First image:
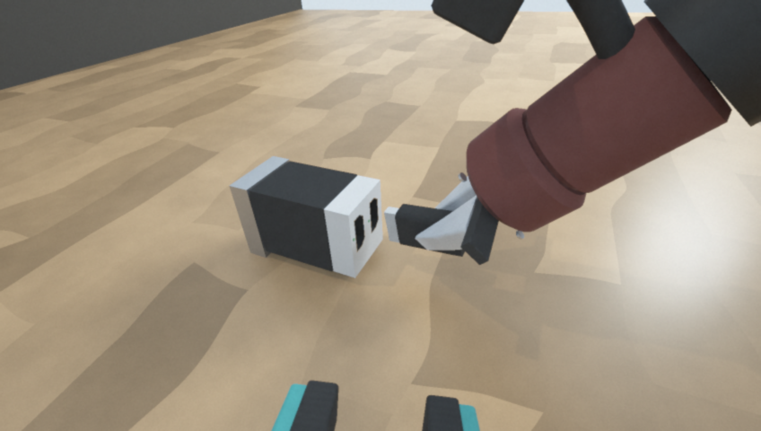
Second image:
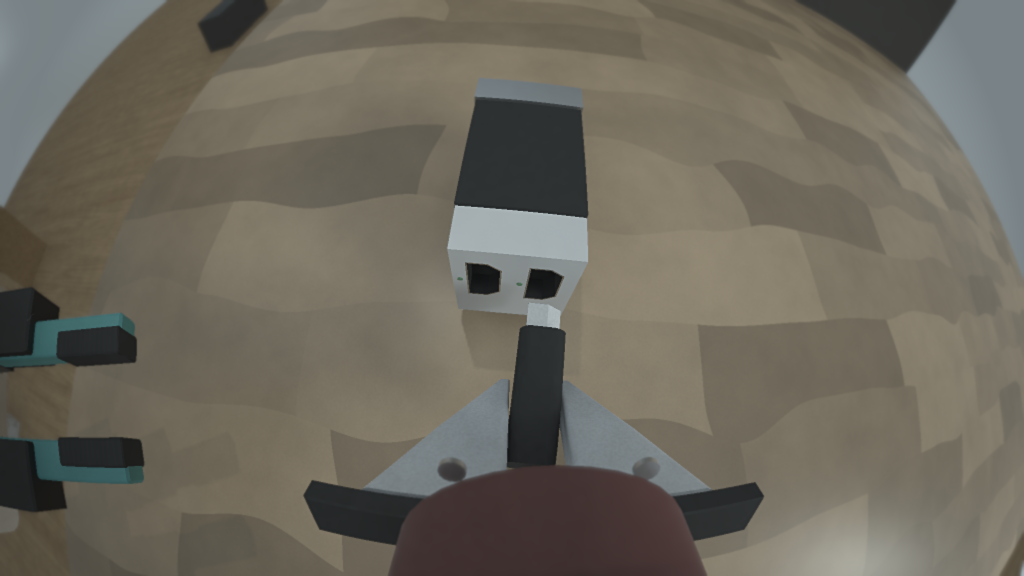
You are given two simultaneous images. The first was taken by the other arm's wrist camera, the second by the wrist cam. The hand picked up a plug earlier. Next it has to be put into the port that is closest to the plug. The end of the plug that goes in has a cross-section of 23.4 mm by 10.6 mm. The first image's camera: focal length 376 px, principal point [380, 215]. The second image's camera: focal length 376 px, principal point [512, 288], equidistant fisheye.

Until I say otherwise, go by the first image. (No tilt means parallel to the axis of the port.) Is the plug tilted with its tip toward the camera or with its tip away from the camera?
It's tilted 6° with its tip away from the camera.

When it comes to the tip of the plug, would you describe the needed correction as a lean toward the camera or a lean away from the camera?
Toward

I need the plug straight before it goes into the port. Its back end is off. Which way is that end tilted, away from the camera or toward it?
Toward the camera.

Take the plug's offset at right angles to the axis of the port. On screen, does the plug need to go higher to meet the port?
Yes

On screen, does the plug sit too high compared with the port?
No

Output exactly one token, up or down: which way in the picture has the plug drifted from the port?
down

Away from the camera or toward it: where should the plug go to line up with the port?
Toward it

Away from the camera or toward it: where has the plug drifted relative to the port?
Away from it

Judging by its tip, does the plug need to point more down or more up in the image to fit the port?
up

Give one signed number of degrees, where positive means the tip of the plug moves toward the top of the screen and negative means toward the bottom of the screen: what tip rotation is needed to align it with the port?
3

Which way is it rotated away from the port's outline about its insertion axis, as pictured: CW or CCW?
CCW

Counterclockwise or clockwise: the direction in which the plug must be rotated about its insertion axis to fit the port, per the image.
clockwise

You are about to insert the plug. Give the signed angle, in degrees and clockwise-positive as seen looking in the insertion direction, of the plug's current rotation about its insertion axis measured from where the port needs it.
-3°
